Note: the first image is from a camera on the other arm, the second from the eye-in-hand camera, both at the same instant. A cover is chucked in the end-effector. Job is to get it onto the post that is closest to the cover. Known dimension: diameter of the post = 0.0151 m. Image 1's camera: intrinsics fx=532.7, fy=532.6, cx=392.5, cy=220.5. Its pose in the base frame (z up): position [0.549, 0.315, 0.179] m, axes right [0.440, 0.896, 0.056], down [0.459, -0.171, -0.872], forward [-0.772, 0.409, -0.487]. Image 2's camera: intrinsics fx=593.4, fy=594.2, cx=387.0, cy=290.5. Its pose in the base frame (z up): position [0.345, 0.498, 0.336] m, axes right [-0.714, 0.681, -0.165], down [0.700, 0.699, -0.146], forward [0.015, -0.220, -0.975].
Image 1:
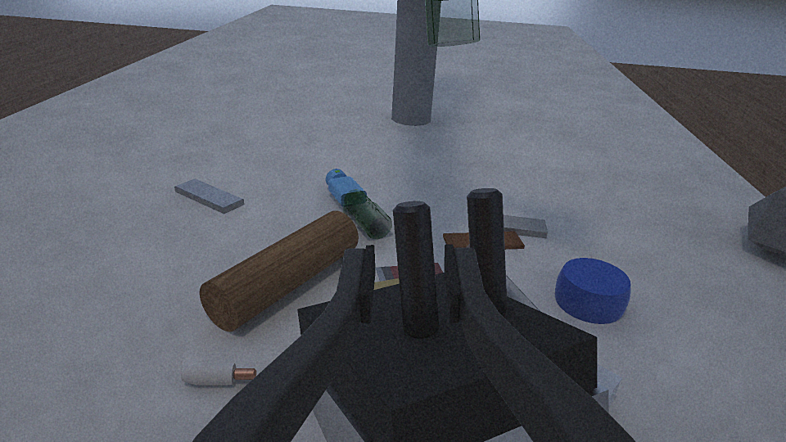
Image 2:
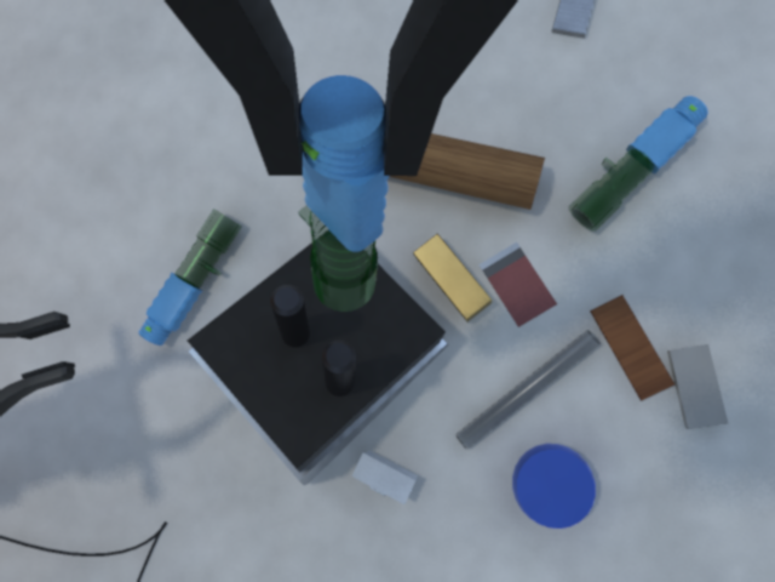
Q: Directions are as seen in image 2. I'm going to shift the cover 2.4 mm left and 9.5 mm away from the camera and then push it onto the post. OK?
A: Not yet. That move goes the wrong way. Move the cover 2.4 mm left and 9.5 mm toward the camera. Then guide it straight on.
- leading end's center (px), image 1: [454, 43]
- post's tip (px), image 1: [484, 190]
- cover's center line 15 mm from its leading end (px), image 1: [451, 4]
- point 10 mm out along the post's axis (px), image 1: [483, 167]
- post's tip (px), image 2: [339, 355]
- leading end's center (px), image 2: [344, 282]
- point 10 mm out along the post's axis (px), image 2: [338, 349]
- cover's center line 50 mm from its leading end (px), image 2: [343, 213]
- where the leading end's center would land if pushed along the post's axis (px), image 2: [344, 334]
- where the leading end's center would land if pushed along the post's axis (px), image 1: [462, 190]
